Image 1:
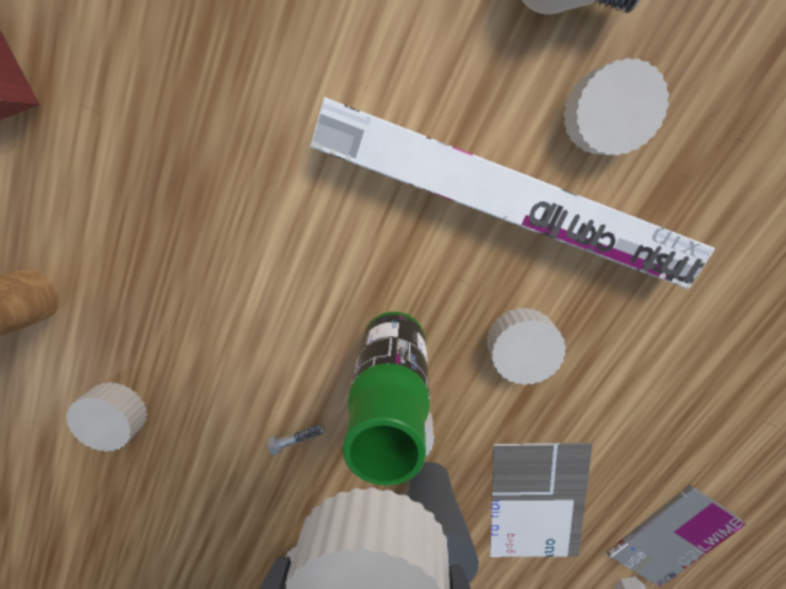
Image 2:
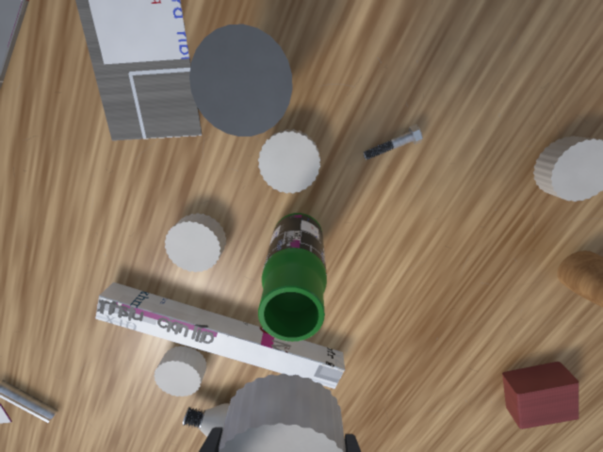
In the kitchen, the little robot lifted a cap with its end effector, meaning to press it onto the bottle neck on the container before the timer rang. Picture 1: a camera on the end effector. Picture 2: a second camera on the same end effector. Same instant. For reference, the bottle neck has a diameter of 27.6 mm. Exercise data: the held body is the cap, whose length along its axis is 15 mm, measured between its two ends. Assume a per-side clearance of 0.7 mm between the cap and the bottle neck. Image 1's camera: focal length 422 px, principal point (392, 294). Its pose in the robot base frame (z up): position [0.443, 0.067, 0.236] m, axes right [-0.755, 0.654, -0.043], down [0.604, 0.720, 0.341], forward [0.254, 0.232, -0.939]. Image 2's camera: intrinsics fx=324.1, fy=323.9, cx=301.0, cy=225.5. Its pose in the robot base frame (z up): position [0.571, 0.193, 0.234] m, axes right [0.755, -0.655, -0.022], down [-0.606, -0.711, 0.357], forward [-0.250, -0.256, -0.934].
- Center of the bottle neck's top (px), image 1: (384, 454)
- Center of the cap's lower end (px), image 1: (373, 546)
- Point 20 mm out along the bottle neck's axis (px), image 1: (379, 502)
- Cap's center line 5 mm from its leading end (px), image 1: (371, 566)
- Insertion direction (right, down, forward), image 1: [0.04, -0.34, 0.94]
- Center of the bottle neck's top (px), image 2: (291, 315)
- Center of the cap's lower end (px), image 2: (284, 416)
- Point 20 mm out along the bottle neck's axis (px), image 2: (288, 350)
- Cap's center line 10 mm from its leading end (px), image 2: (282, 449)
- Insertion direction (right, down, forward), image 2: [0.02, -0.36, 0.93]
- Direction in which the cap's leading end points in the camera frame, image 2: [0.00, -0.37, 0.93]
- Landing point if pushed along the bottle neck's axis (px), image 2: (291, 330)
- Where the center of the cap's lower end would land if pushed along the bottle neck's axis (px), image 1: (384, 435)

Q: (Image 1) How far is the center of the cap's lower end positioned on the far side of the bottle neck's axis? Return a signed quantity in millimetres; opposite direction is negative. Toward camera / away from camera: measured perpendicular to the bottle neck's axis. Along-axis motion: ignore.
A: -7.4

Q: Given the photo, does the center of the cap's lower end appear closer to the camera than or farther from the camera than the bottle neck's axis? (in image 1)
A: Closer

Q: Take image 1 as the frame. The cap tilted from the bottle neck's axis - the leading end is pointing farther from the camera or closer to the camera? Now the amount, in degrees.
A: Farther, 1 degree
